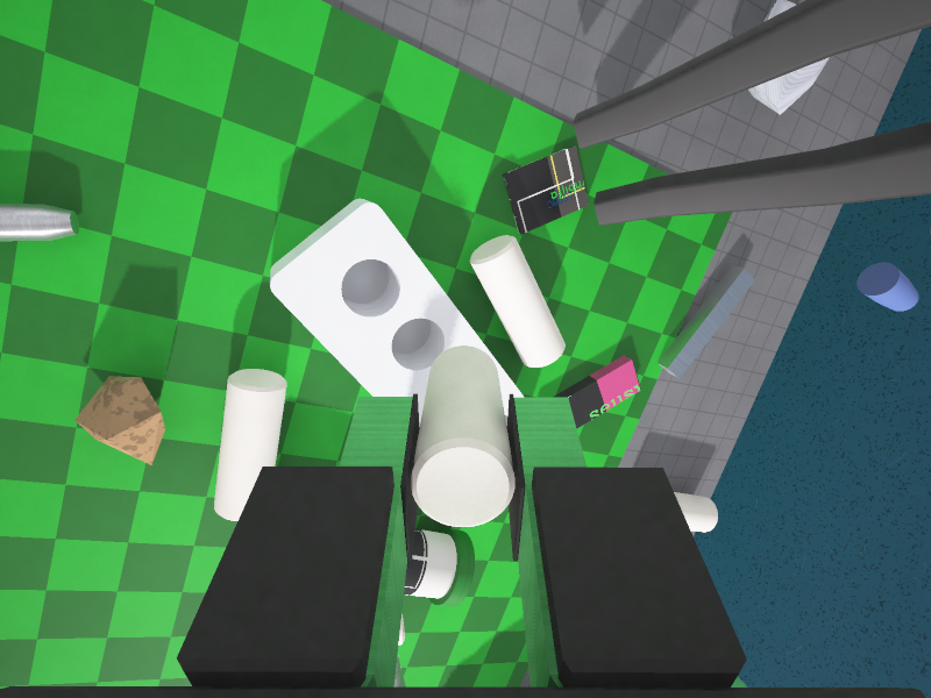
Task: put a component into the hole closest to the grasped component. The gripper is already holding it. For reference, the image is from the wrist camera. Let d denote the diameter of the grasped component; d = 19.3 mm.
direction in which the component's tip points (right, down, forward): [0.00, -0.33, 0.94]
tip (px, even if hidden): x=463, y=376
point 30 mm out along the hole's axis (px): x=443, y=375
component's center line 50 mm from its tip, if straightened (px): x=550, y=473
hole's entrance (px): x=418, y=344
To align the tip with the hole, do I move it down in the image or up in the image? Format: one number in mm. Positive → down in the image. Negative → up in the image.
5.5
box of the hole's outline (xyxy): [391, 318, 444, 370]
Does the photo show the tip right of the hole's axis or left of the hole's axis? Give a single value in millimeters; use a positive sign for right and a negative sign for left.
1.3
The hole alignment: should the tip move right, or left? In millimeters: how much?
left, 1.3 mm
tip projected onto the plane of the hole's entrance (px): x=421, y=329
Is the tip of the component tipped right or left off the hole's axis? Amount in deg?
right, 20 deg
